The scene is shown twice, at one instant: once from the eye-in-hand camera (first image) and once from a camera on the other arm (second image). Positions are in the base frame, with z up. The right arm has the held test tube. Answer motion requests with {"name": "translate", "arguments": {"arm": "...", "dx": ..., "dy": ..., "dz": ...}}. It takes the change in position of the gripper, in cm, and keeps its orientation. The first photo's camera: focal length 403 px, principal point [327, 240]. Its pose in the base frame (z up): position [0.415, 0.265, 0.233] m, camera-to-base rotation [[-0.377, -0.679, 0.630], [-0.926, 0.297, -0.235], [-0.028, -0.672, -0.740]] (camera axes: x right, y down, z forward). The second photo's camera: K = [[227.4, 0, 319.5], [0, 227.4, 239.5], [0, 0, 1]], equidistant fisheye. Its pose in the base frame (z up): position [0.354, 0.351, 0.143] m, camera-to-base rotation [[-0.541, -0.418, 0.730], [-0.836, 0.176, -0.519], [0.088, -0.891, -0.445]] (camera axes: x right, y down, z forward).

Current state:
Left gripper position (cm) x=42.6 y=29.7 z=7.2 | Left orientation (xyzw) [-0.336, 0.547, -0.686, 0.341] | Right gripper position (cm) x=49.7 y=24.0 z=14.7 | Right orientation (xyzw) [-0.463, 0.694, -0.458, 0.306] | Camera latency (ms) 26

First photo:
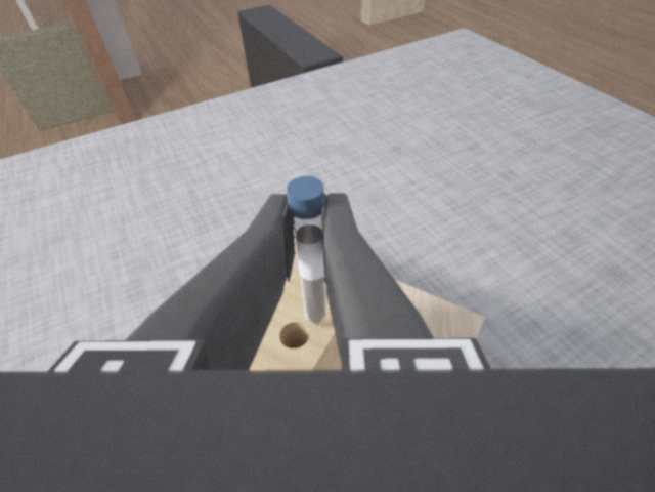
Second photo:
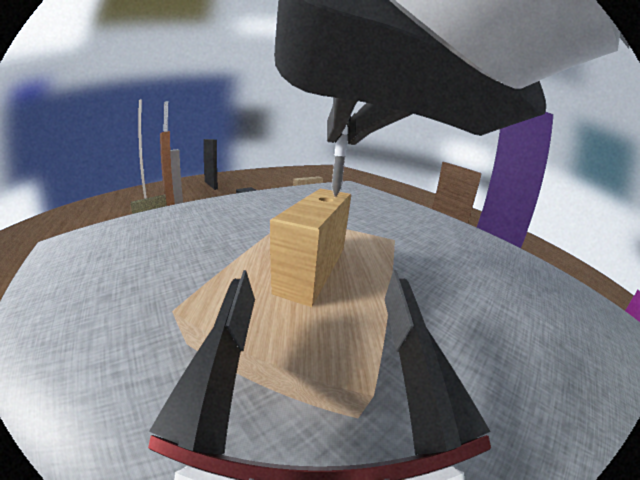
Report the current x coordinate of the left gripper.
42.6 cm
